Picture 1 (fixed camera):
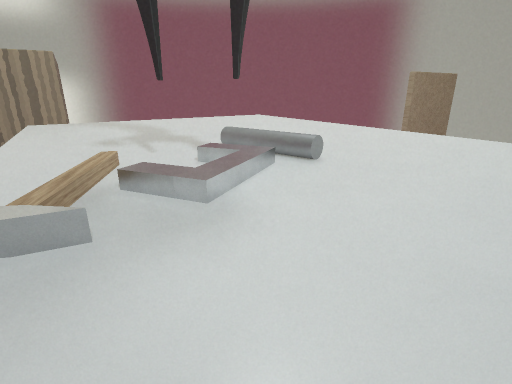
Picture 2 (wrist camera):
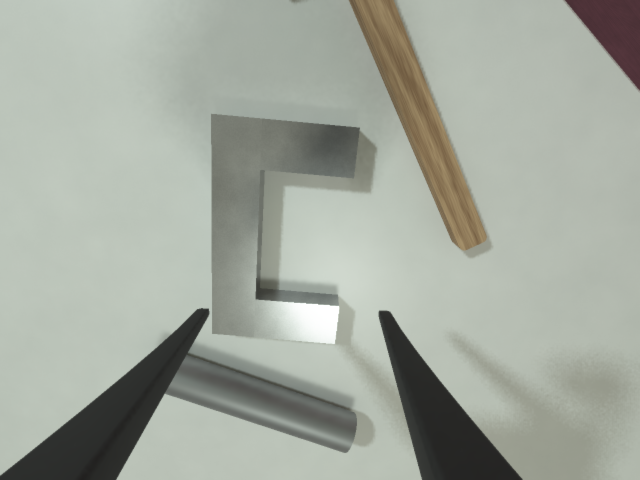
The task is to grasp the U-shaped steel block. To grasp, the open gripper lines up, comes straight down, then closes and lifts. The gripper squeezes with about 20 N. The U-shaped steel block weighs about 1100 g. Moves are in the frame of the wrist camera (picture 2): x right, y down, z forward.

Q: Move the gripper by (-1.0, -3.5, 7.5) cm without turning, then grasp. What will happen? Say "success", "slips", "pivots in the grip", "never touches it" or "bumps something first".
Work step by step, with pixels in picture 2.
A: Open fingertips: (228, 238) and (345, 239)
Their height above the table: 0.9 cm
Way in: a finger hits the U-shaped steel block at (224, 239).
Answer: bumps something first

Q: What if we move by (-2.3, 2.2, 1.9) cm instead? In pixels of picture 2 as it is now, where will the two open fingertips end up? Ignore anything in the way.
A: (177, 346) and (329, 348)

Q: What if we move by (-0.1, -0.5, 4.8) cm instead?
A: (232, 286) and (363, 288)

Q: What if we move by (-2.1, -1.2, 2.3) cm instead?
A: (183, 280) and (332, 282)

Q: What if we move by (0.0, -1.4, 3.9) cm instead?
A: (230, 273) and (367, 275)

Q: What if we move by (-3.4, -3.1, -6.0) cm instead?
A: (30, 247) and (296, 250)

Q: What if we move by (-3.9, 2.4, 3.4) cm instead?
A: (158, 341) and (298, 343)

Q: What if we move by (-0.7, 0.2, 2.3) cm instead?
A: (210, 306) and (358, 308)

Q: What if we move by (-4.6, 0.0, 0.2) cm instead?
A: (112, 310) and (279, 312)
